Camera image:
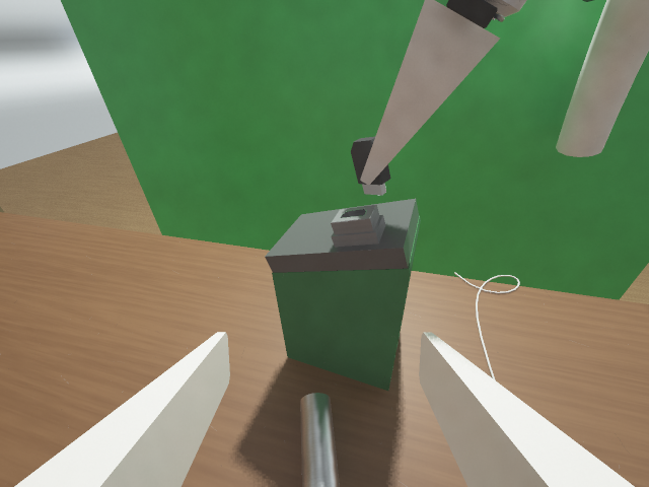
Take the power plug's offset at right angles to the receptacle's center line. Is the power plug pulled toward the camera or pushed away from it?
pushed
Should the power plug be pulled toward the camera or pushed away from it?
pulled
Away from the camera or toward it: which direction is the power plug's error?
Away from the camera.
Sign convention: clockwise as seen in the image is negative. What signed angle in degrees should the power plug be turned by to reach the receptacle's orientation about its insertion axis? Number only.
25
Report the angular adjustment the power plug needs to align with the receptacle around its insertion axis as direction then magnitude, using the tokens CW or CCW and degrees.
CCW 25
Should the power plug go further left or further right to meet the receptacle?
left
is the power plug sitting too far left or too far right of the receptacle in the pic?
too far right
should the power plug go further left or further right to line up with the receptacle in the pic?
further left
